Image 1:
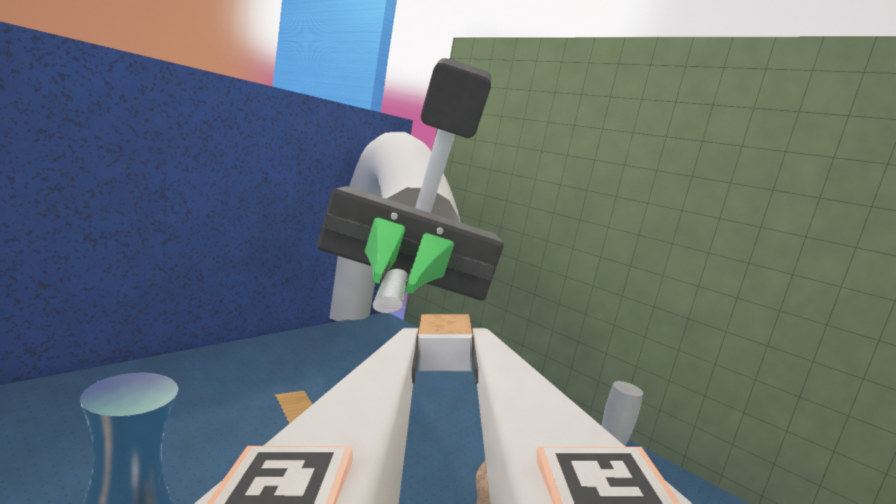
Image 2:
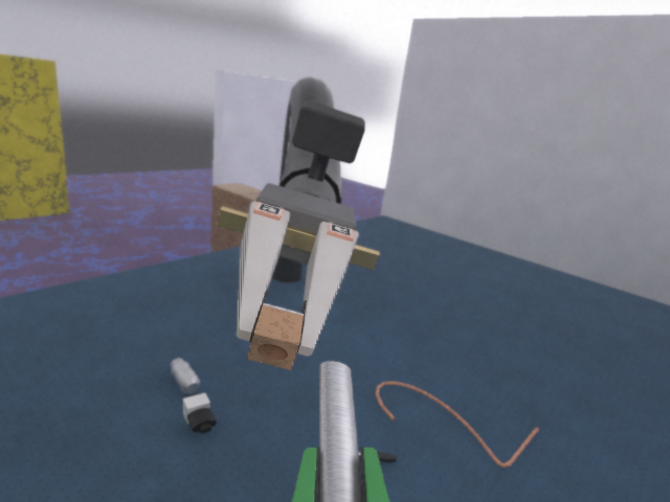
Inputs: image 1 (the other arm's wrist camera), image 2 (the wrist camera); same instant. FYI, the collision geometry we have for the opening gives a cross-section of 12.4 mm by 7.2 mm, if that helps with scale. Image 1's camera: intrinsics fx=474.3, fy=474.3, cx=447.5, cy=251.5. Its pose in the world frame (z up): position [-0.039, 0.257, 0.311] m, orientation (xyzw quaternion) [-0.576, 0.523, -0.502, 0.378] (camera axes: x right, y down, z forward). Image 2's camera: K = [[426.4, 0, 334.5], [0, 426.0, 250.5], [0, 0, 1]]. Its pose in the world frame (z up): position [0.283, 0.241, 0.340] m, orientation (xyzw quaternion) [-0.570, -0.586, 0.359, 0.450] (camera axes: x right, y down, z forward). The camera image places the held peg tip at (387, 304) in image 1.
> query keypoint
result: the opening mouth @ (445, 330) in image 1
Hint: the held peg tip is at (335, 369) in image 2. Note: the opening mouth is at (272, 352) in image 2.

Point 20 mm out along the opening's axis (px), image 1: (445, 314)
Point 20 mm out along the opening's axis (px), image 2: (264, 385)
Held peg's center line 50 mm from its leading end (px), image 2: (340, 494)
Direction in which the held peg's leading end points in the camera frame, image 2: [-0.03, -0.42, 0.91]
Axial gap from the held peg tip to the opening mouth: 11 mm
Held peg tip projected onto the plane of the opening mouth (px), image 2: (335, 352)
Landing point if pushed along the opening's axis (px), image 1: (384, 312)
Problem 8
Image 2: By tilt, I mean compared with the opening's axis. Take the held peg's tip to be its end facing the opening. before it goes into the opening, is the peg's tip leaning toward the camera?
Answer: yes
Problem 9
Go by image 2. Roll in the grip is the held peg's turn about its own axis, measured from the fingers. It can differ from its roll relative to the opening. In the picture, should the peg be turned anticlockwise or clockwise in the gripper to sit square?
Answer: anticlockwise
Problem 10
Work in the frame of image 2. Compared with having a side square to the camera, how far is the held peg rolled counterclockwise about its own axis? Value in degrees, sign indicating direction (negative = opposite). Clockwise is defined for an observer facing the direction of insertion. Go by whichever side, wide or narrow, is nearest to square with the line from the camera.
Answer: -21
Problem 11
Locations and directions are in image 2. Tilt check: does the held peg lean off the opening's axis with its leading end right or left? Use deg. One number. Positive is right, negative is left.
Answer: -2
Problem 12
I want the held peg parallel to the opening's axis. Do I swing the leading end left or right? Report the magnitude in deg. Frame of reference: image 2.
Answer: Right, 2°
